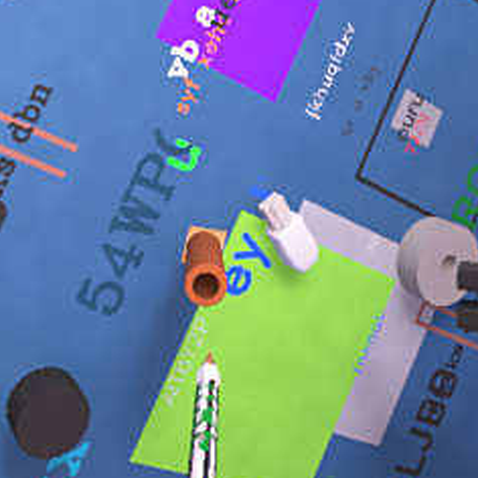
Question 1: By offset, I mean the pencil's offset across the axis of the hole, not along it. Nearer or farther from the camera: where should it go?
nearer

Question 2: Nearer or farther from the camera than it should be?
farther

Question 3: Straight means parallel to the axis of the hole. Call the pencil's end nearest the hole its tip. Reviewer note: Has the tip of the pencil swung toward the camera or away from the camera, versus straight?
The tip has swung 4° toward the camera.

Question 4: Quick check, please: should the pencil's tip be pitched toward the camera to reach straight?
No

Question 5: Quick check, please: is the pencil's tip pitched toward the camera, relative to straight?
Yes

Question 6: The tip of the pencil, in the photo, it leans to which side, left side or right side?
right
